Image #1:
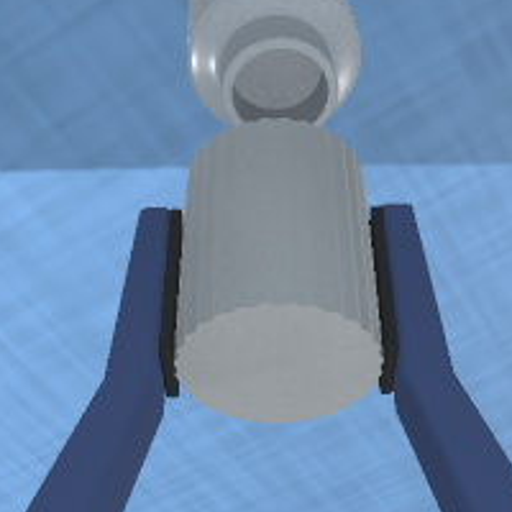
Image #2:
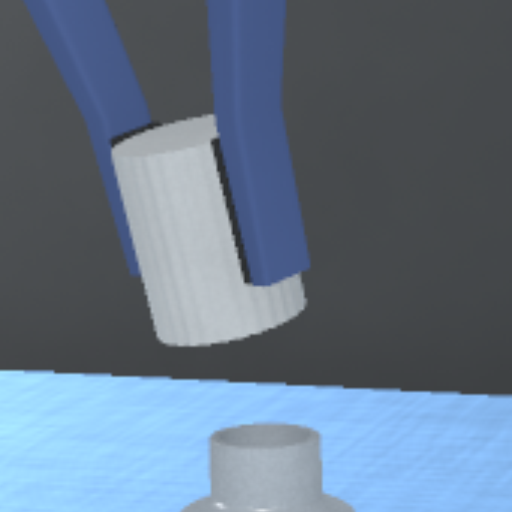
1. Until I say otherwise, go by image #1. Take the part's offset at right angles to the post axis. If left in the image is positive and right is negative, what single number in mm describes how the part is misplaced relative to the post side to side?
+2.6 mm
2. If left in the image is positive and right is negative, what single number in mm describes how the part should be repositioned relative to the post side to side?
-2.6 mm
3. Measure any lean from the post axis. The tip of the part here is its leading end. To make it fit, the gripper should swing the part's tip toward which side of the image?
Left
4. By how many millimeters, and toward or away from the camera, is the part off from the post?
4.4 mm away from the camera.
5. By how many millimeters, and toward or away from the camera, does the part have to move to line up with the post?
4.4 mm toward the camera.
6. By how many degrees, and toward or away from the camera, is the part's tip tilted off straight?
12 degrees, toward the camera.
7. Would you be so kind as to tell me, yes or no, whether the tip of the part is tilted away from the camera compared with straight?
No
